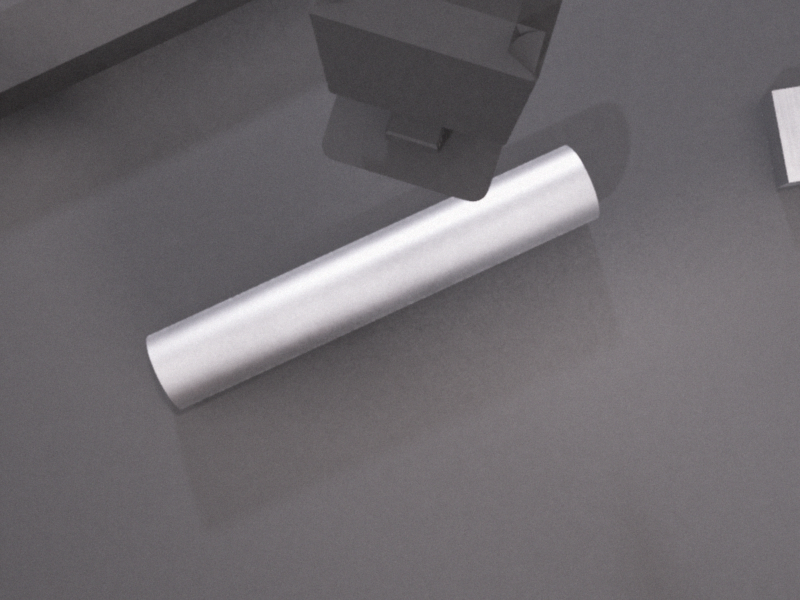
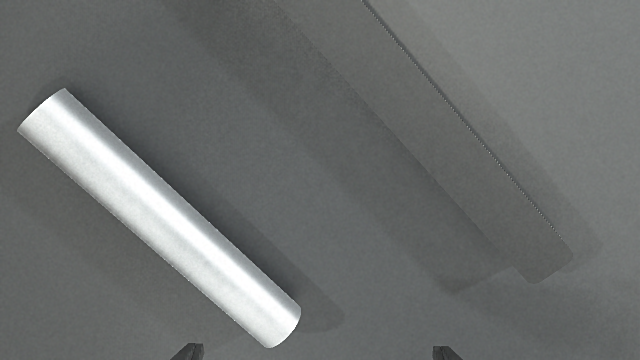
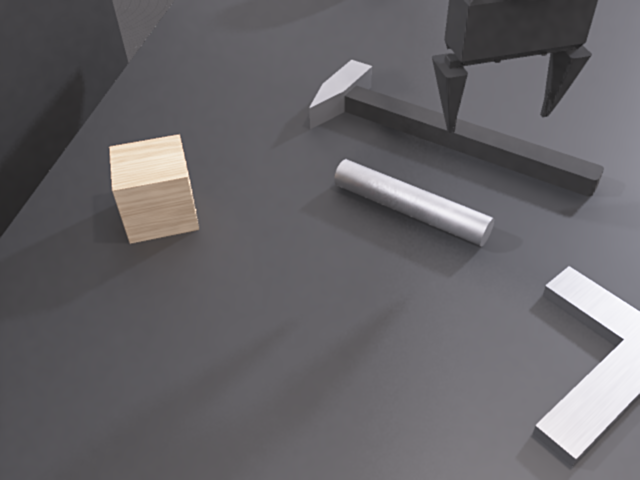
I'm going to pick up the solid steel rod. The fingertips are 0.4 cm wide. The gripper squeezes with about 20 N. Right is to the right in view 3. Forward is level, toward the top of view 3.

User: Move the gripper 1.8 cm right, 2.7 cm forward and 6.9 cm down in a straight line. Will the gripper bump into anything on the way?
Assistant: Yes.
